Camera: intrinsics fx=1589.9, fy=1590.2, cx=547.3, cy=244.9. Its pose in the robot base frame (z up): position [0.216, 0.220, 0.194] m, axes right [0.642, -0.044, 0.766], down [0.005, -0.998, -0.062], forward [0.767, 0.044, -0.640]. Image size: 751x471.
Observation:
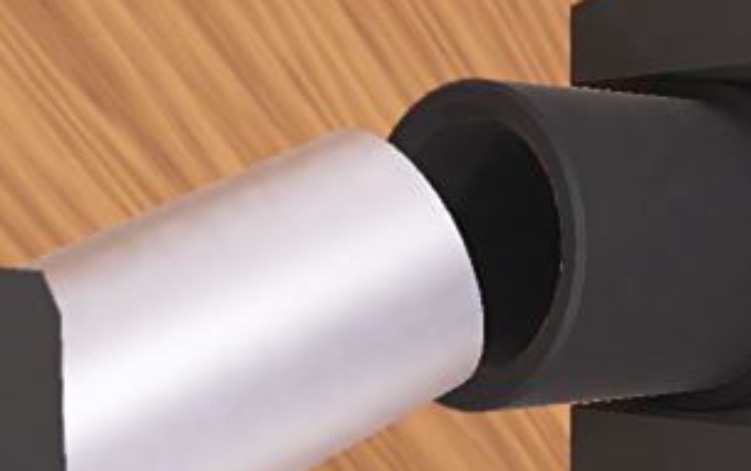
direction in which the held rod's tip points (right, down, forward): [0.75, -0.39, 0.54]
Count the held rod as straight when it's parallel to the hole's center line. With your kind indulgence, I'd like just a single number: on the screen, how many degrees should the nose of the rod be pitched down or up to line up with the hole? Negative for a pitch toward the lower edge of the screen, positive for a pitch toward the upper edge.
-23°
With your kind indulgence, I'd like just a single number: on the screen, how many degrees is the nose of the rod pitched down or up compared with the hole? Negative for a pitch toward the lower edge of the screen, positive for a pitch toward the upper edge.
+23°
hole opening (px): (460, 245)
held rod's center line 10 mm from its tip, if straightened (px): (231, 261)
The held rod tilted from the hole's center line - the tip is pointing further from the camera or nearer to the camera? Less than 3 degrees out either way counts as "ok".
nearer
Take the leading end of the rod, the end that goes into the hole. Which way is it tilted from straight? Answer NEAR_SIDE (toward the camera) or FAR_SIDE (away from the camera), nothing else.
NEAR_SIDE
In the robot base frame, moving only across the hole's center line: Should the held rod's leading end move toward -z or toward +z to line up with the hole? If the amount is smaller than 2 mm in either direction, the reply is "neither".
-z
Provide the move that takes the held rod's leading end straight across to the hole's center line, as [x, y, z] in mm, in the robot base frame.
[0.4, 1.0, -4.2]
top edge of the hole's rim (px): (459, 117)
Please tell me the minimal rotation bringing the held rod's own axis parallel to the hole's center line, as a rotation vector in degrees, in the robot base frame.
[2, 10, -22]
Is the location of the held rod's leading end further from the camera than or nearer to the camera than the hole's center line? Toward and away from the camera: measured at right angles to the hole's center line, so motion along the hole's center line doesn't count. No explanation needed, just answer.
nearer
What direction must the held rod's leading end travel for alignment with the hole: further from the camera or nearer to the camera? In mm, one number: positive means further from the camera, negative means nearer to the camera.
4
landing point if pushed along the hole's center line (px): (511, 259)
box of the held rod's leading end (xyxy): [312, 128, 483, 387]
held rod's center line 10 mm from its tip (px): (229, 341)
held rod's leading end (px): (393, 260)
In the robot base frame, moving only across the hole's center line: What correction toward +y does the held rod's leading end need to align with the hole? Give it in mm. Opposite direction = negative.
1
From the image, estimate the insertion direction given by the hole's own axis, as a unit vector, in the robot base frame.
[1.00, 0.00, 0.09]
